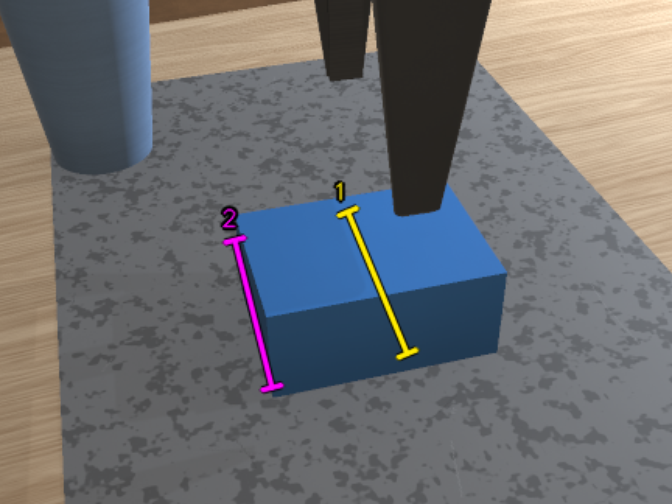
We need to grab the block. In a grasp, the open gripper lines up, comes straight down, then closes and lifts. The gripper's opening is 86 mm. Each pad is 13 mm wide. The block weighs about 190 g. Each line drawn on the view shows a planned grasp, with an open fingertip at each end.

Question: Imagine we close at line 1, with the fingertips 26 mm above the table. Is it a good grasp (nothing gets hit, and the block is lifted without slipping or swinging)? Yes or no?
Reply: Yes
